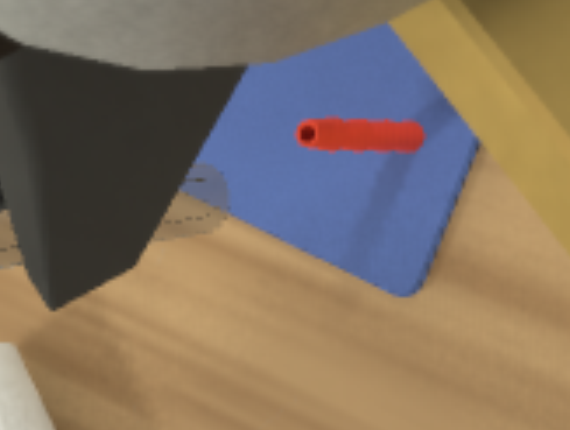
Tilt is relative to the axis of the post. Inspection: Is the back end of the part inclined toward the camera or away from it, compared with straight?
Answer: The back end is inclined 5° away from the camera.

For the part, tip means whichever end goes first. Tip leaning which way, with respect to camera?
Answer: Toward the camera.

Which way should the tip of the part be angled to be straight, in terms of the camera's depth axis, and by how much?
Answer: Away from the camera, 5°

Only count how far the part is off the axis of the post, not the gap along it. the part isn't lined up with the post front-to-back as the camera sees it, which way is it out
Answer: back, away from the camera

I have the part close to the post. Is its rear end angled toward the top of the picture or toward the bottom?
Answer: Bottom

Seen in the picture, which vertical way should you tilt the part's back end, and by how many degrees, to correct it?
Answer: Up, 5°

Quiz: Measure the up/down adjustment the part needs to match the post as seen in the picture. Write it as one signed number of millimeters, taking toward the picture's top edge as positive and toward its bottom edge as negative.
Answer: +7.8 mm

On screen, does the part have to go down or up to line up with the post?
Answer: Up
